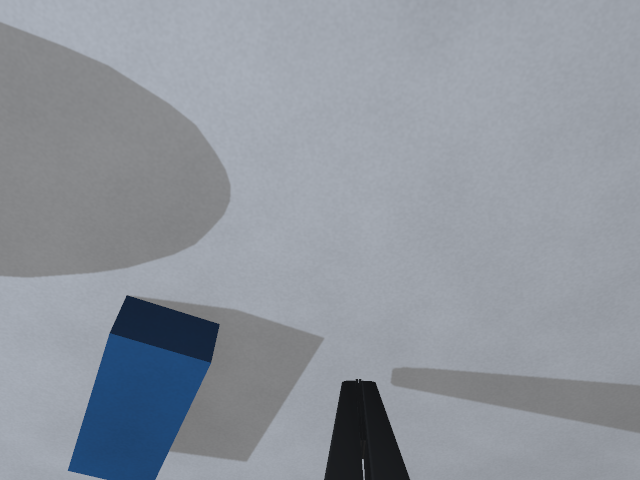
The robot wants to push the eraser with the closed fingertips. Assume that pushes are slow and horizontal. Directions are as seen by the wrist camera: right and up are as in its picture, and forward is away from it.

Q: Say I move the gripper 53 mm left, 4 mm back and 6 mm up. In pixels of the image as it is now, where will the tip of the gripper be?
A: [132, 365]

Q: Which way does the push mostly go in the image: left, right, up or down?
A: left

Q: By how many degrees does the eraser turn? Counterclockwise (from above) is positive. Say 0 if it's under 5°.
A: 34
